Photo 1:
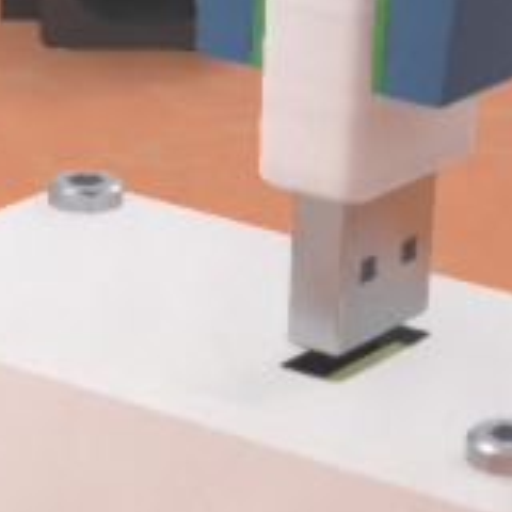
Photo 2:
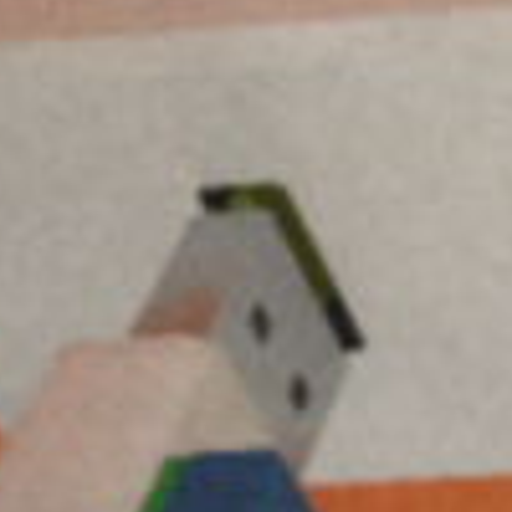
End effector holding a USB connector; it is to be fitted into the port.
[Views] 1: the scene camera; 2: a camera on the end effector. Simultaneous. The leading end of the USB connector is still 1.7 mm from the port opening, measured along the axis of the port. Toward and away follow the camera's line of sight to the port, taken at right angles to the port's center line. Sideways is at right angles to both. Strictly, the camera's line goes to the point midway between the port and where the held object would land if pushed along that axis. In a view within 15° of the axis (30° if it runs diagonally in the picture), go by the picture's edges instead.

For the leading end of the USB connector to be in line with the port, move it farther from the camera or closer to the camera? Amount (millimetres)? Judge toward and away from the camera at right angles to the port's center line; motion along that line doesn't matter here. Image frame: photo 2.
0.0 mm
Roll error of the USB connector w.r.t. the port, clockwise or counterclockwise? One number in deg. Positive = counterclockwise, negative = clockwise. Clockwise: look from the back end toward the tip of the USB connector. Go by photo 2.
0
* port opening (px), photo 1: (356, 349)
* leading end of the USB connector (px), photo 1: (357, 328)
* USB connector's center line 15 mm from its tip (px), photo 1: (369, 125)
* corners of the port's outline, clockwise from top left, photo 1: (275, 366), (374, 316), (435, 333), (337, 384)
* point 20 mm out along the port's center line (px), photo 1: (372, 79)
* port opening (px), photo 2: (284, 271)
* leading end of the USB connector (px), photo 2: (274, 291)
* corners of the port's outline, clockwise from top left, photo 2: (191, 187), (283, 181), (370, 350), (284, 356)
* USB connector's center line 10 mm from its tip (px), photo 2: (213, 417)
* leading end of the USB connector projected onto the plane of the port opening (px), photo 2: (284, 271)
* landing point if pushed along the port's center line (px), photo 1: (356, 349)
